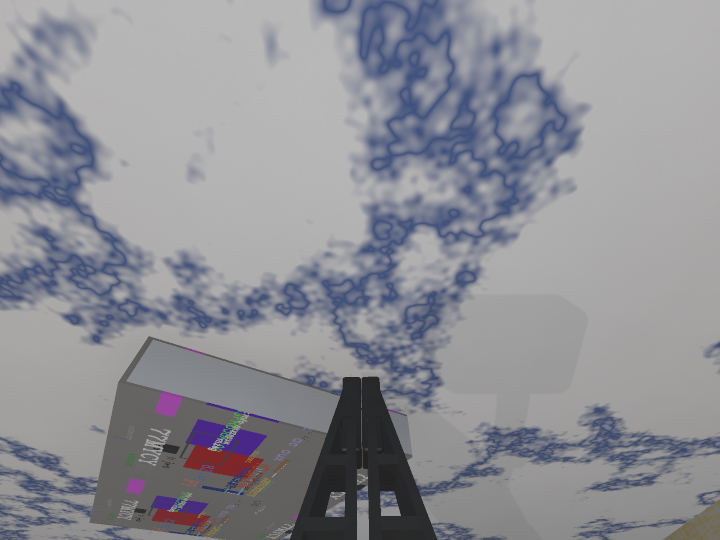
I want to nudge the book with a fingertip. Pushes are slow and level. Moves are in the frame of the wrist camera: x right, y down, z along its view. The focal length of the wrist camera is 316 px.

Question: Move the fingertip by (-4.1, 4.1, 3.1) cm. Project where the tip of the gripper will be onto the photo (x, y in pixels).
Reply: (280, 444)

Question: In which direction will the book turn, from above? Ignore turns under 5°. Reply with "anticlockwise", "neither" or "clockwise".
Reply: neither

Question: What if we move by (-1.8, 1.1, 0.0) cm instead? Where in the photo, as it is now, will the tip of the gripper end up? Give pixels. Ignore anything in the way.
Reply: (317, 413)
